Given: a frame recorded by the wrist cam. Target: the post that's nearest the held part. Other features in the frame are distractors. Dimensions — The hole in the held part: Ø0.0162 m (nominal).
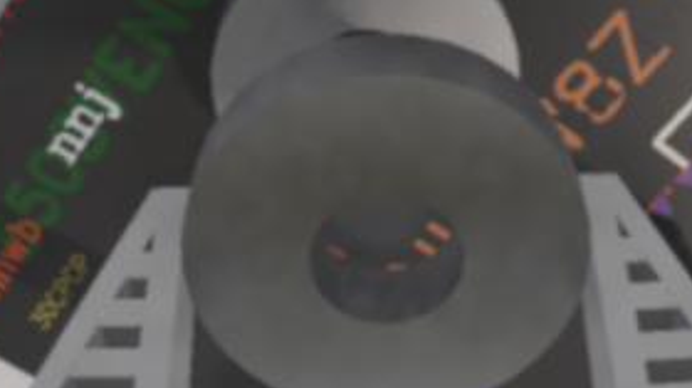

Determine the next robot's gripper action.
Shift the held part 1.3 mm left. Then slide it straight on.
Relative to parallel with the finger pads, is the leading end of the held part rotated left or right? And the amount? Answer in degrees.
0 deg
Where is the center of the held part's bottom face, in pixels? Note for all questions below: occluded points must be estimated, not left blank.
[384, 210]
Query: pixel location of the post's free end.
[373, 212]
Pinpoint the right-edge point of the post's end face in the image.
[429, 209]
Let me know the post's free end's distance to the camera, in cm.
12.7 cm
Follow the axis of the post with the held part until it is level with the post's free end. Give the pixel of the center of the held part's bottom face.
[384, 205]
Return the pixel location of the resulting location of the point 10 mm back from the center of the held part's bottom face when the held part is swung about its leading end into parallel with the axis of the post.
[388, 260]
